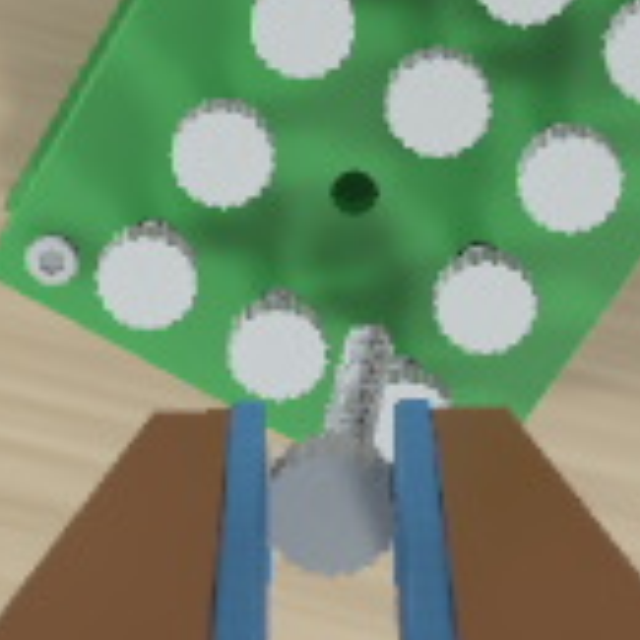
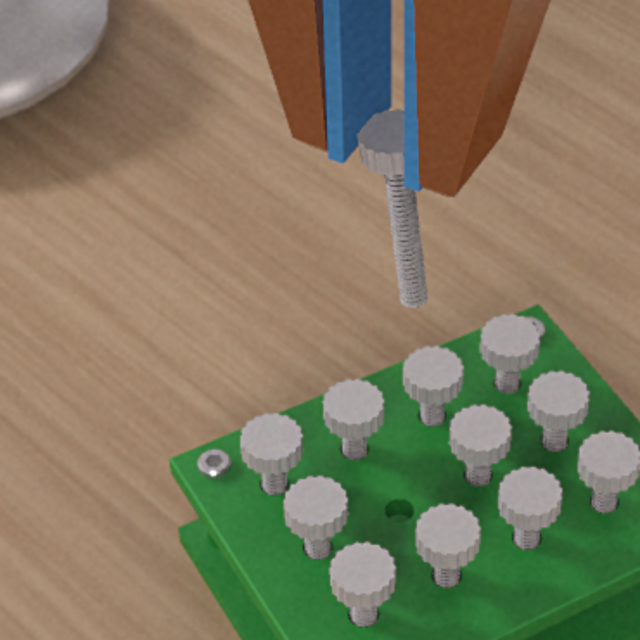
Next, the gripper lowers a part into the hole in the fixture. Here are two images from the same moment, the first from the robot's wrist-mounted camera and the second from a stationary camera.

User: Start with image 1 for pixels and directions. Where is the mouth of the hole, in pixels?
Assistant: [354, 193]
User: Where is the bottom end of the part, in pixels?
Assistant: [368, 344]
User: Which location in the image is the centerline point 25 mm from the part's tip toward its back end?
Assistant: [336, 485]
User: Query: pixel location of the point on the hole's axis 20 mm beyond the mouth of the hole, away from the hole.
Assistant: [357, 268]
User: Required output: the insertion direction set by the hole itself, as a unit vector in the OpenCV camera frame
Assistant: [0.02, -0.44, 0.90]
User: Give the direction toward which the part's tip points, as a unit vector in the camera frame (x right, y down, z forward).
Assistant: [0.13, -0.44, 0.89]
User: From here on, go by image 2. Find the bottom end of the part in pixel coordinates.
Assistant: [414, 299]
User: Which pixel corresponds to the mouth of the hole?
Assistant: [399, 510]
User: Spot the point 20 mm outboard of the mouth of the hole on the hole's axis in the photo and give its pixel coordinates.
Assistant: [399, 427]
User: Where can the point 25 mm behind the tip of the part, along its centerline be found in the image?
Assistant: [397, 159]
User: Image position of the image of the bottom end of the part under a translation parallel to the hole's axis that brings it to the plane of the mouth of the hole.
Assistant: [412, 497]
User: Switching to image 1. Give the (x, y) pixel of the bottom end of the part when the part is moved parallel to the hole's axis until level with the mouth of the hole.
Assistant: [359, 161]
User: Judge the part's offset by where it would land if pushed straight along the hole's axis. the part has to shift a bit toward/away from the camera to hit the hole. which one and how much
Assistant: away, 3.2 mm
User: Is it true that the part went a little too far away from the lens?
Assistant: No
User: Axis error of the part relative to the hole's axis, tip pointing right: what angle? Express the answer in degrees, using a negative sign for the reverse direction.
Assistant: 6
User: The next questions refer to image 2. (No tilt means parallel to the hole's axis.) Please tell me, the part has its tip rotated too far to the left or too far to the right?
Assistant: Too far to the right.
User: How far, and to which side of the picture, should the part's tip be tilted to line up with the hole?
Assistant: 6° to the left
